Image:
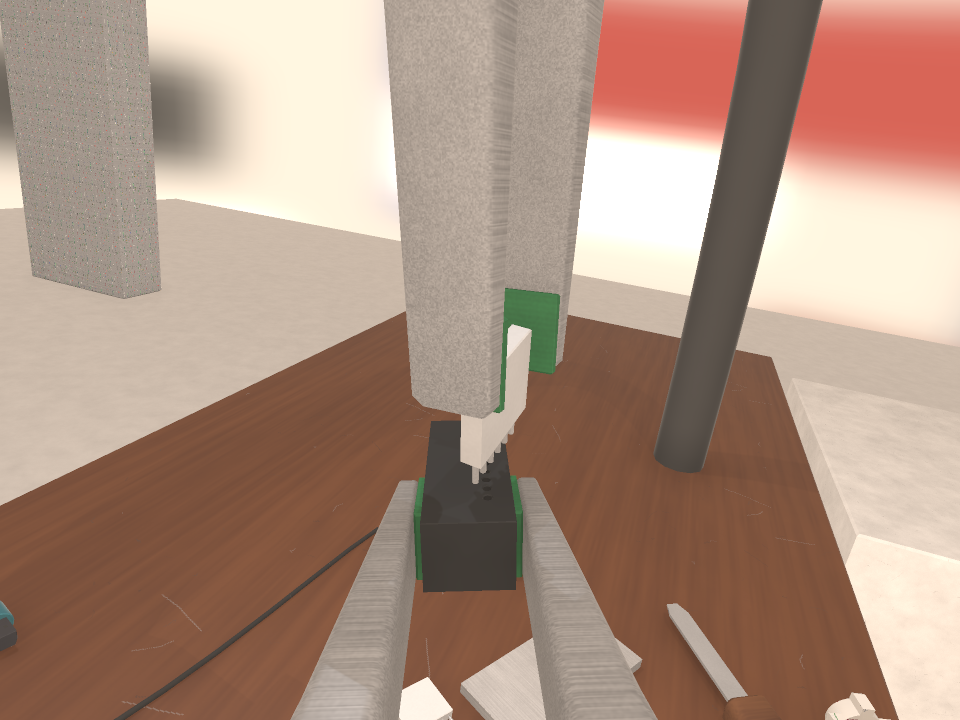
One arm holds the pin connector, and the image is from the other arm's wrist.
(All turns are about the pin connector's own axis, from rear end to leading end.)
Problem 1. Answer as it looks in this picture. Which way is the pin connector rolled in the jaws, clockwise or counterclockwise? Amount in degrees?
1.4° counterclockwise

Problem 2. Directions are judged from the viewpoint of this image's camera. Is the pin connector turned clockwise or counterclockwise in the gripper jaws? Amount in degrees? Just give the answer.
1.4° counterclockwise

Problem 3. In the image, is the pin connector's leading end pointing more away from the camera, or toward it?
away
